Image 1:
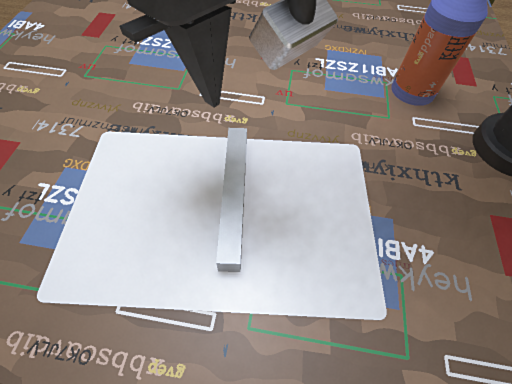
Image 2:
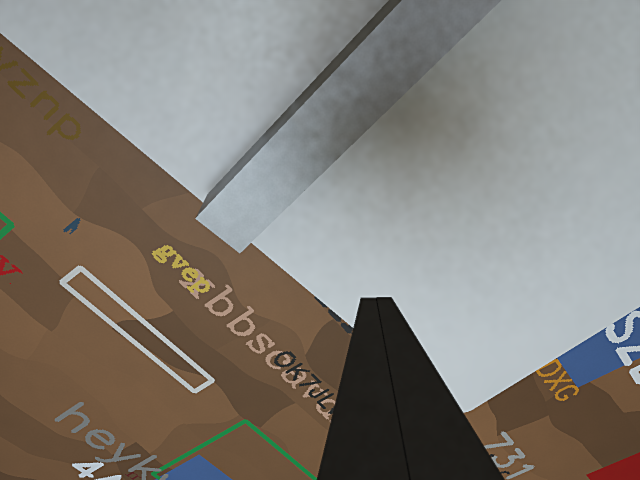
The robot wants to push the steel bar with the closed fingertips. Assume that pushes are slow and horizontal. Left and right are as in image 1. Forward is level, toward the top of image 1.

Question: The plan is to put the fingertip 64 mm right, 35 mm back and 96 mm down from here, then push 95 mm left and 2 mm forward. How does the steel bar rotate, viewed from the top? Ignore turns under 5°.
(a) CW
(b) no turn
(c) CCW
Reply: a
